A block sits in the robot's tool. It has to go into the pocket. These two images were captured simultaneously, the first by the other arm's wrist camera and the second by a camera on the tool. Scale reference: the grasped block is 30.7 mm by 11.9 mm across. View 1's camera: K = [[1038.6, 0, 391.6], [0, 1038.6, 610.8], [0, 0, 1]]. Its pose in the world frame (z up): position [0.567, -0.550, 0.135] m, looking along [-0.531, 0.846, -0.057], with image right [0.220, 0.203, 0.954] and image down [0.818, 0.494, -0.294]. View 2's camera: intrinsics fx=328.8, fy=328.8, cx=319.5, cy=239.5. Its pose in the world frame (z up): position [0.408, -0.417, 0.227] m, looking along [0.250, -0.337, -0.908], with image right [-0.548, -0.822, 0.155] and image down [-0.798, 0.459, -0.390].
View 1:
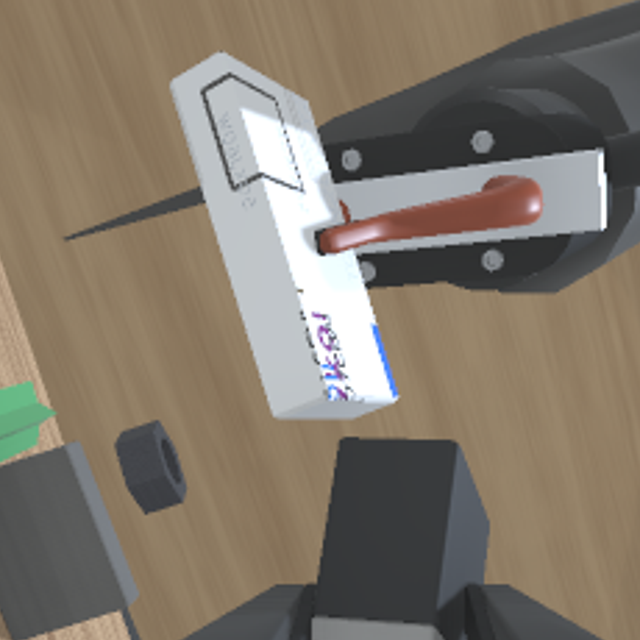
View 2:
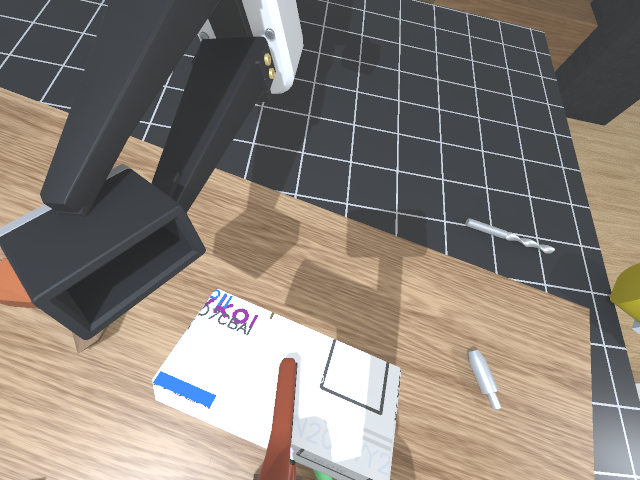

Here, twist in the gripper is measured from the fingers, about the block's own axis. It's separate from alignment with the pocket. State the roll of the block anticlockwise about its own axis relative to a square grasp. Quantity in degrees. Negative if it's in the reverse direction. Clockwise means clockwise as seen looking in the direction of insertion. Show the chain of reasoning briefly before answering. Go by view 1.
Across its leading end, its midline runs from [318, 419] to [363, 401]
Square in the fingers, that would run from [318, 419] to [363, 401]
So it's rolled about 0°
=> 0
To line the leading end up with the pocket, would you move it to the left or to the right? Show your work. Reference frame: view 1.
Leading end at [340, 410], pocket at [420, 484]
Gap along the axis ≈ 14.9 mm
Pushed straight in, it lands at [329, 483]
Its miss has a component of 90.7 px to the left
Scale that way ≈ 5.47 px/mm
Offset = 90.7 / 5.47 = 16.6 mm
=> Right
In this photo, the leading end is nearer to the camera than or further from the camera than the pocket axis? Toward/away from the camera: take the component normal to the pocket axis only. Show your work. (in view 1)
View 1: leading end at [340, 410], pocket at [420, 484]
View 2: leading end at [186, 338], pocket at [135, 272]
Let g be the gap along the axis, d the offset away from view 1's camera, and s the offset to the right in view 1
s ≈ -16.6 mm
In view 1 it looks 11.7 mm out along the axis: 0.93 g - 0.36 d - 0.02 s = 11.7
In view 2 it looks -2.1 mm across the axis (right is positive): -0.97 d - 0.26 s = -2.1
Solving: g = 14.8 mm, d = 6.6 mm
=> Further
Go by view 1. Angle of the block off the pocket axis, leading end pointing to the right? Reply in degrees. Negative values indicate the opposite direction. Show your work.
Leading end at [340, 410]
50 mm back along its center line: [261, 153]
If it were straight, that would be at [376, 183]
The difference has a component of 111.8 px to the left
At about 5.17 px/mm, that's 111.8 / 5.17 = 21.6 mm
Its back end leans asin(21.6 / 50) = 26° that way, so its leading end points to the right
=> +26
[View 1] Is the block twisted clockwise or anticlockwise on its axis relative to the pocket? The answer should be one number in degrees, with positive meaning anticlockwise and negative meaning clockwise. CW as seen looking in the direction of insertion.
-13
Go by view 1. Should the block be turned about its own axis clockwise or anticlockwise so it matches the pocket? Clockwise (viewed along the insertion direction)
Anticlockwise
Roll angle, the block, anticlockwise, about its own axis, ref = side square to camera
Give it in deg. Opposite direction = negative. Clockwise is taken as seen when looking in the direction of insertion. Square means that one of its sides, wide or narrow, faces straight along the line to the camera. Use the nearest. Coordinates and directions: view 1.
-25
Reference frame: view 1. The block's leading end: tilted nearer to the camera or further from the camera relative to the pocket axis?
Further
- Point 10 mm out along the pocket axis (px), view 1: [427, 433]
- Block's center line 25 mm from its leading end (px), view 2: [266, 374]
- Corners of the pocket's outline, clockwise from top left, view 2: [56, 299], [176, 220], [194, 251], [92, 327]
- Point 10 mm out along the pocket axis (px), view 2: [153, 291]
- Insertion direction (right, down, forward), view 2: [-0.74, -0.44, 0.50]
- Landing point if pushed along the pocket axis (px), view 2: [160, 310]
